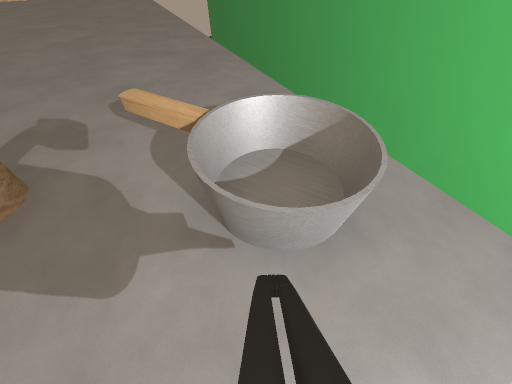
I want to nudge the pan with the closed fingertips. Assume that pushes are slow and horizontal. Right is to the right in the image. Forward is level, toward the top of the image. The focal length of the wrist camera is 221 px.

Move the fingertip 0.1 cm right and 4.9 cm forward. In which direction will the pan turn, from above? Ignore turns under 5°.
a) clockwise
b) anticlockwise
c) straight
c
